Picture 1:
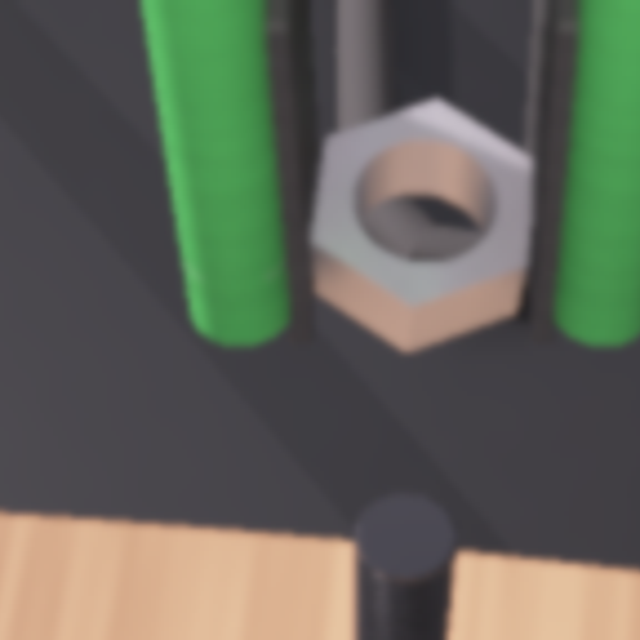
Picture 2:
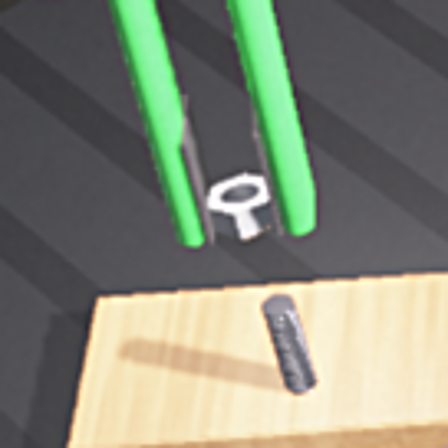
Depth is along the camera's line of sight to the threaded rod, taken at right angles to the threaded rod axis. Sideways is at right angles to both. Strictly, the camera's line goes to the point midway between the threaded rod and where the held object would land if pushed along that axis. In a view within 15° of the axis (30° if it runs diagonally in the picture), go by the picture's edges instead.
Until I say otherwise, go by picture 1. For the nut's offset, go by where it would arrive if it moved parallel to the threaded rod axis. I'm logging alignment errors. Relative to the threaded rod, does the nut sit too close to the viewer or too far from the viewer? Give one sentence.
It sits too far from the viewer.
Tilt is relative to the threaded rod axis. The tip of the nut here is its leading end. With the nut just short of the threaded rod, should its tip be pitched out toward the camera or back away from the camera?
Out toward the camera
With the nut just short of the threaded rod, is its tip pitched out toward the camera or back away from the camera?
Back away from the camera
